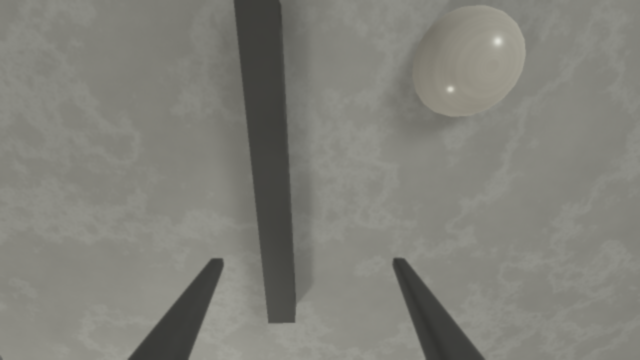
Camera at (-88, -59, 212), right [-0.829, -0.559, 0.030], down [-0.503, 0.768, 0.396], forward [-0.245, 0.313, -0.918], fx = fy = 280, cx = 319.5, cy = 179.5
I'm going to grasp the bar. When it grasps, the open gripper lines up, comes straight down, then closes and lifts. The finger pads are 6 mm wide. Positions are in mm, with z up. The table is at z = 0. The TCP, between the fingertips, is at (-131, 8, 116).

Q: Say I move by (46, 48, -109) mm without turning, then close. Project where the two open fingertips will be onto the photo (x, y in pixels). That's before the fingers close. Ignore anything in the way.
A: (182, 186) and (273, 186)

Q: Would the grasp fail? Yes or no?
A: Yes

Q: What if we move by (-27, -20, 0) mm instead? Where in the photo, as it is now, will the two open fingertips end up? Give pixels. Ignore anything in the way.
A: (302, 257) and (469, 256)

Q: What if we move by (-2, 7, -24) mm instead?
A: (234, 242) and (373, 242)

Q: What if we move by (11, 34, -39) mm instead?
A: (198, 249) and (323, 249)

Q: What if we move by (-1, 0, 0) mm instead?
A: (226, 263) and (394, 263)

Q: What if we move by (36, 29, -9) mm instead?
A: (127, 258) and (287, 258)

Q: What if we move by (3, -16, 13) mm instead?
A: (225, 251) and (423, 251)

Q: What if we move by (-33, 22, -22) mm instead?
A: (271, 289) and (402, 289)

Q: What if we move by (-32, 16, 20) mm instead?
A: (264, 357) and (440, 355)
